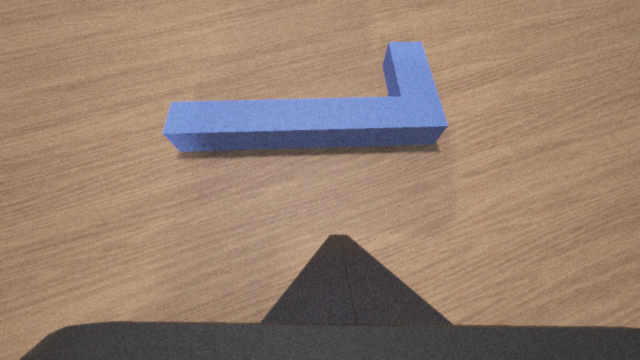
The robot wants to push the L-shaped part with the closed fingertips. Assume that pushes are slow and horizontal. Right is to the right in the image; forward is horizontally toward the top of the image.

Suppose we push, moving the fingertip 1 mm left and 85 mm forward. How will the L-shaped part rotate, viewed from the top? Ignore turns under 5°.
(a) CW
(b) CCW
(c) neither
c

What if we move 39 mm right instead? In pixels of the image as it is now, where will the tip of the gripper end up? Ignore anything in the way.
[412, 237]

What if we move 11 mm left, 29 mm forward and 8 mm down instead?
[318, 191]
